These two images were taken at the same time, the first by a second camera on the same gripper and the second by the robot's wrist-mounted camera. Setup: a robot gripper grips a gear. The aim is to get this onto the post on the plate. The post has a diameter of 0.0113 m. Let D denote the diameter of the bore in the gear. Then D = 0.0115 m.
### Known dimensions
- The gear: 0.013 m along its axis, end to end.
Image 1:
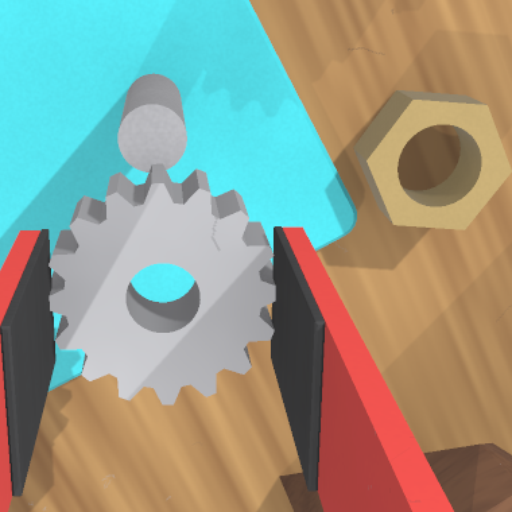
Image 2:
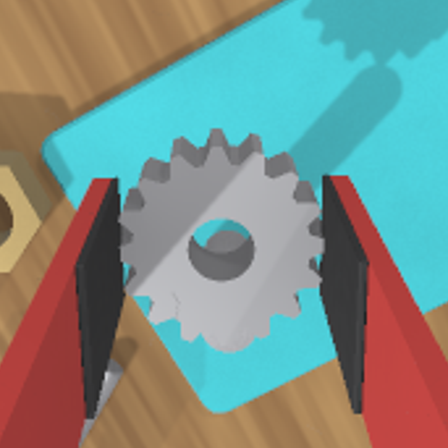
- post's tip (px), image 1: (152, 138)
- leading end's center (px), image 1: (162, 270)
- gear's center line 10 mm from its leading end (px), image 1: (163, 290)
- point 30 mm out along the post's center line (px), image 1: (151, 182)
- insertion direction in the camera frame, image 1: [-0.02, -0.31, 0.95]
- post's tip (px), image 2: (229, 326)
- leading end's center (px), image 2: (221, 224)
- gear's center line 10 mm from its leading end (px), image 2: (221, 243)
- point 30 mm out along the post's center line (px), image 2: (232, 410)
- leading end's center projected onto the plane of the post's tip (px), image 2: (221, 221)
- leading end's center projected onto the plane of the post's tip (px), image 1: (162, 267)

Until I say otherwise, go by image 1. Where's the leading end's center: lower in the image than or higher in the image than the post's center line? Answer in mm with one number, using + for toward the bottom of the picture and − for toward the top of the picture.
22.0

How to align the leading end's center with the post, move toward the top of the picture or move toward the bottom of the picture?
up

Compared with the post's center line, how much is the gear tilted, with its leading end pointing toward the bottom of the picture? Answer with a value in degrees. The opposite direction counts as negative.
0.0

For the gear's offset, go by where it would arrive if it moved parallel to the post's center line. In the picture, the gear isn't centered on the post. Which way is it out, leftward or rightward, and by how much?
Rightward, 1.6 mm

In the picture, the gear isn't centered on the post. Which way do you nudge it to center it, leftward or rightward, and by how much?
Leftward, 1.6 mm

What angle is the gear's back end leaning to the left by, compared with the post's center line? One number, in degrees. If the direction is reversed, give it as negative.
0.0
